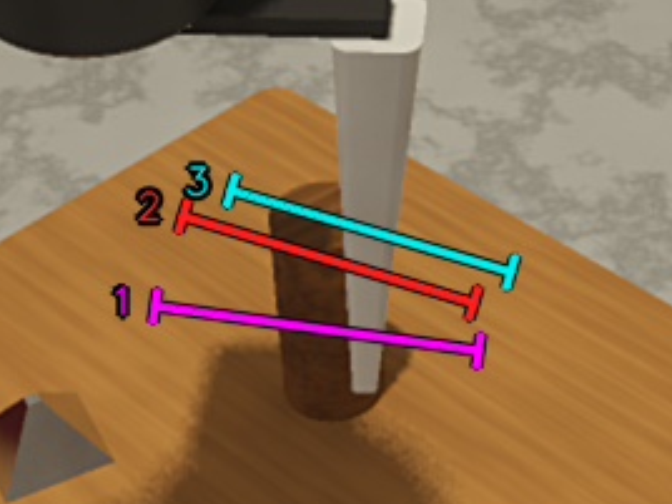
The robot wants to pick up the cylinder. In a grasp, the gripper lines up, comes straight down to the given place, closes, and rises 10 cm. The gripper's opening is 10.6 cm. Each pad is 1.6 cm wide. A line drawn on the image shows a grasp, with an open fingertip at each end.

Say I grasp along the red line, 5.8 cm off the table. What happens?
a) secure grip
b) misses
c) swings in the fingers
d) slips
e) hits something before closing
a
